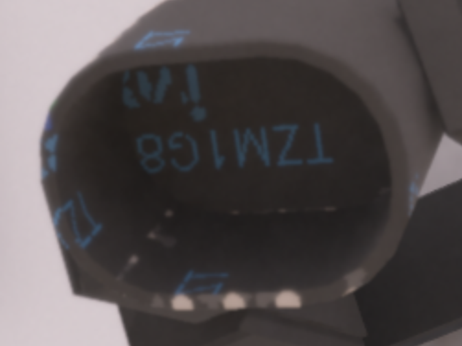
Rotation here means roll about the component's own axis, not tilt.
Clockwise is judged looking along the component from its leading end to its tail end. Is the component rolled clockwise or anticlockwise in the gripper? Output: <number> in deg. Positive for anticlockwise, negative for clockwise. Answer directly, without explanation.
-20.5
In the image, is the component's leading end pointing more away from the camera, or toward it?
toward
